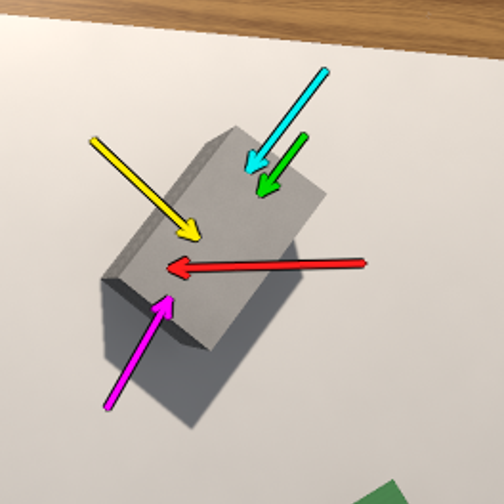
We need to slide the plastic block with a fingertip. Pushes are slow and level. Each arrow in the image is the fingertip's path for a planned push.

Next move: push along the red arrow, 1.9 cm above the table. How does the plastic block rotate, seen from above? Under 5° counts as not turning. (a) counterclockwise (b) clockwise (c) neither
b
